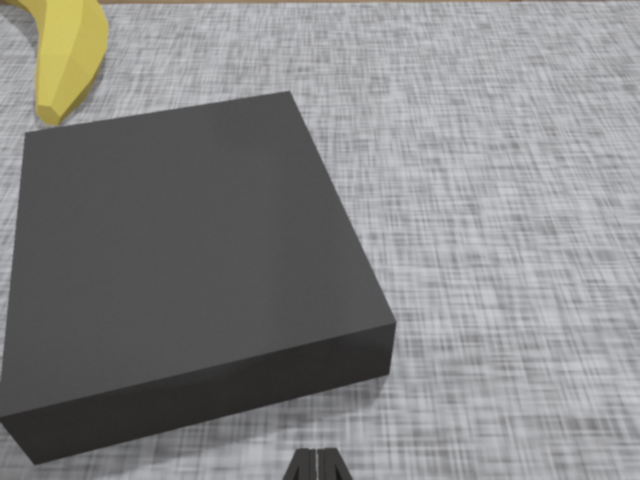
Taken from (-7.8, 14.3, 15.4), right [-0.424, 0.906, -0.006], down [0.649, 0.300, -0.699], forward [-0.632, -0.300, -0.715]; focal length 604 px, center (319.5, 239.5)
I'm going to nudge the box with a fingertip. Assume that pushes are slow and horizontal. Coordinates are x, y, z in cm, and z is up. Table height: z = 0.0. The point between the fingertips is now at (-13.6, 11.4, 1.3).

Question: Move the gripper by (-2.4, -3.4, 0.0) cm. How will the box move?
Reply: It slides along with almost no turn.
